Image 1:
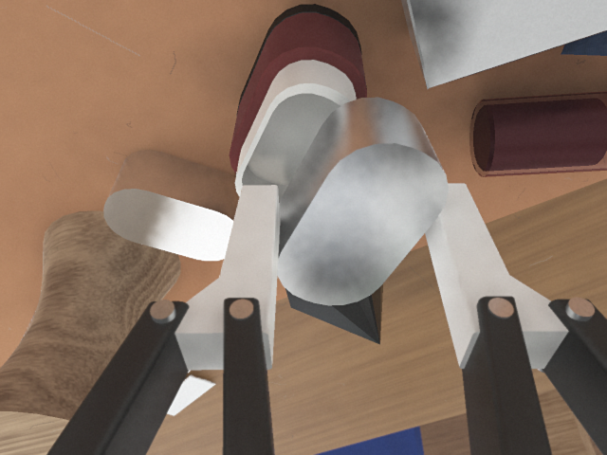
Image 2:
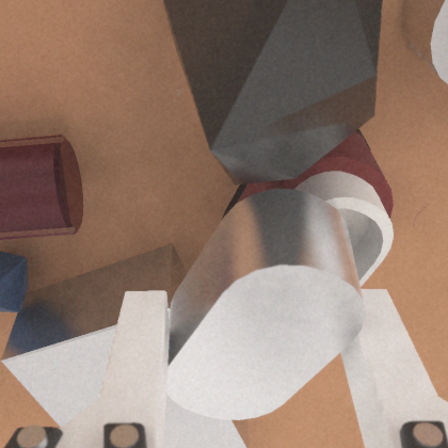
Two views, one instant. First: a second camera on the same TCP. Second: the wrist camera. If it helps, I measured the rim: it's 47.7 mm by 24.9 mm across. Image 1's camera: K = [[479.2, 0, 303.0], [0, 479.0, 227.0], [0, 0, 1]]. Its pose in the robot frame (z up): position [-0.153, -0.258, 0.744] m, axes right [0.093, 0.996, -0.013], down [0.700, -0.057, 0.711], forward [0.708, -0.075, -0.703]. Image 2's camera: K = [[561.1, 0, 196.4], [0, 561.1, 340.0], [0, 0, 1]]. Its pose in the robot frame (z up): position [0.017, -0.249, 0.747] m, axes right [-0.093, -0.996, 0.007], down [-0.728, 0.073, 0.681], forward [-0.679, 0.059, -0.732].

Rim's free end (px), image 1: x=293, y=157
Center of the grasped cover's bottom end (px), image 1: x=347, y=181
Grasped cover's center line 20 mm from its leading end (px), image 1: x=355, y=226
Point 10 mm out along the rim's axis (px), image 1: x=292, y=180
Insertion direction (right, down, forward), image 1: [0.01, -0.71, 0.70]
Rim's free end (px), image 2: x=311, y=280
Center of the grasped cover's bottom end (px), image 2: x=253, y=278
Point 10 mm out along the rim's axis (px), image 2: x=318, y=305
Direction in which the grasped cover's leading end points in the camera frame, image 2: [0.04, -0.76, 0.65]
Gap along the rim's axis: 0.0051 m
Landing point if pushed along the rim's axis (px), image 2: x=251, y=266
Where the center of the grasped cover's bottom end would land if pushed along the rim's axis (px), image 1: x=346, y=170

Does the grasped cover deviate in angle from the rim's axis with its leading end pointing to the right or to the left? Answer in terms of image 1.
Left

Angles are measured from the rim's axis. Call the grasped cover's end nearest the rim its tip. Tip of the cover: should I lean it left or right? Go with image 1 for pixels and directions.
Right.

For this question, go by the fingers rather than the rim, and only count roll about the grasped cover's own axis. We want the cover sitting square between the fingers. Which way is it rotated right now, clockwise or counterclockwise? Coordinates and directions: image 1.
Right now it's rotated clockwise, by 27°.

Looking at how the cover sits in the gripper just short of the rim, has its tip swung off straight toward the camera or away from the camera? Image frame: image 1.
Its tip has swung 6° away from the camera.

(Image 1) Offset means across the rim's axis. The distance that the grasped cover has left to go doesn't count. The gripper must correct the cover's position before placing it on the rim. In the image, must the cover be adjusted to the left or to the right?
To the left

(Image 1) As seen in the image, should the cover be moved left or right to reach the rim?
Left

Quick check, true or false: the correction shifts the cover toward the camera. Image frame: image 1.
True

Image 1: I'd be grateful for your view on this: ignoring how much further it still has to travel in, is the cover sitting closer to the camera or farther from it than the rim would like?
farther
